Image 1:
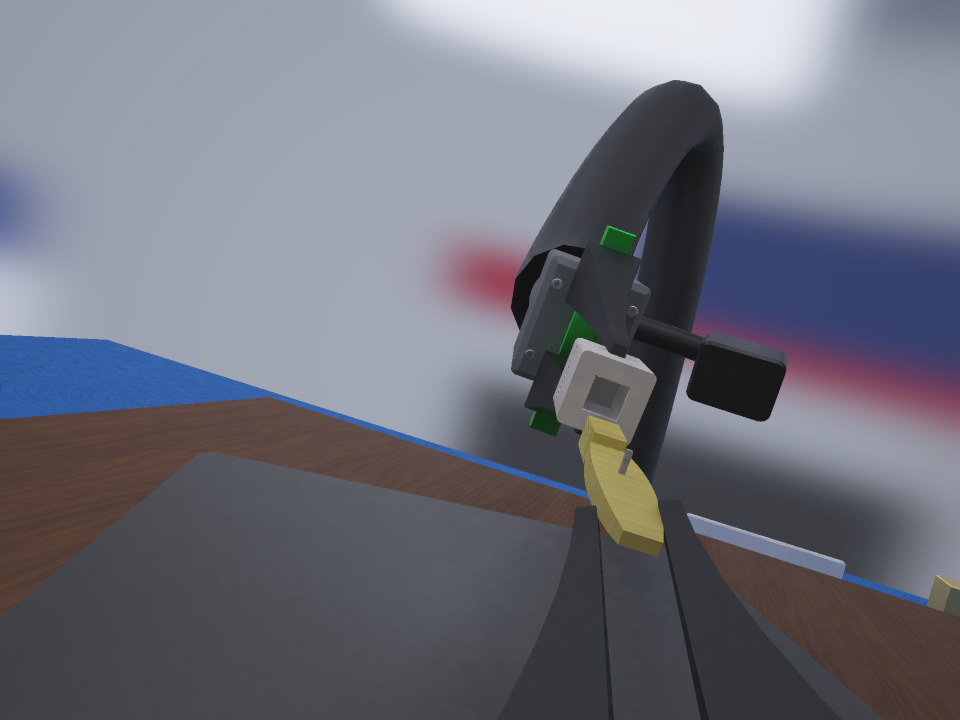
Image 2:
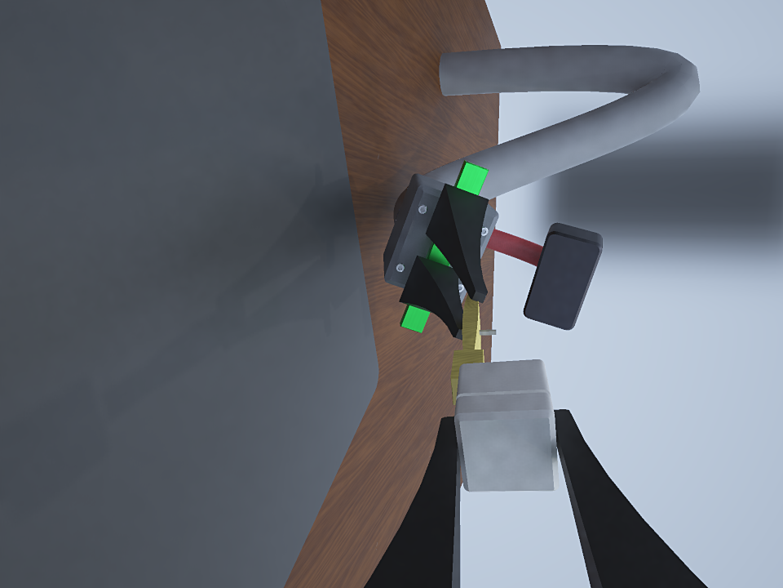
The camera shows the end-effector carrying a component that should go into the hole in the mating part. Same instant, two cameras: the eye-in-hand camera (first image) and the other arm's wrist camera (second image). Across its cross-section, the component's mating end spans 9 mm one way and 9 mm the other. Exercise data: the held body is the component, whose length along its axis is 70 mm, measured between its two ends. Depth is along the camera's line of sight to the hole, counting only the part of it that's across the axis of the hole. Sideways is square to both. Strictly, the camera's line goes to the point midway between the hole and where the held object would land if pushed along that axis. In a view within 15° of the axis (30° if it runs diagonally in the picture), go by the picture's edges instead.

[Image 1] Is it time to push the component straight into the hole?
No. Turn the component 2 degrees clockwise, as seen from its rear end. Shift the component 6.3 mm right and 8.0 mm toward the camera. Then guide it straight in.

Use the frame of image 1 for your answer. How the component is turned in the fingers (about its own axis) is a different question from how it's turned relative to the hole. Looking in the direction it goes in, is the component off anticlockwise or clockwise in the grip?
clockwise

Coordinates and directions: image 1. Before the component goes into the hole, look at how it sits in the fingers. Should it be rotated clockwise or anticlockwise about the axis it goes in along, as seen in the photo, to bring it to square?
It should be rotated anticlockwise.
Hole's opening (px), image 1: (606, 398)
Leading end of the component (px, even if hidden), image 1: (598, 433)
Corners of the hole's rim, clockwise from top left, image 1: (596, 376), (629, 388), (616, 420), (582, 408)
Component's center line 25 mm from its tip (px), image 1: (609, 462)
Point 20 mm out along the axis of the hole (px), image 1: (616, 417)
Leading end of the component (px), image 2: (467, 391)
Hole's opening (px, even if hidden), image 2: (504, 397)
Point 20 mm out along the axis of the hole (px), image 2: (502, 363)
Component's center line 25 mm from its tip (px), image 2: (470, 351)
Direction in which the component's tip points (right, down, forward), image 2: [-0.17, 0.36, -0.92]
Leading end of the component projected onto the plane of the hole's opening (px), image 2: (467, 396)
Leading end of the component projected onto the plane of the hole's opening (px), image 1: (597, 431)

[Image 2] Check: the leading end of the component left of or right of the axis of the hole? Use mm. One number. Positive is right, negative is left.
-10.2

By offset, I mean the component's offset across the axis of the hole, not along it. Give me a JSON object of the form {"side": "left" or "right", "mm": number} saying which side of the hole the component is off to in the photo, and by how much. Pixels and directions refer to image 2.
{"side": "left", "mm": 10.2}

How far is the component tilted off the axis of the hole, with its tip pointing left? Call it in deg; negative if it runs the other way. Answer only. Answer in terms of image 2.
0
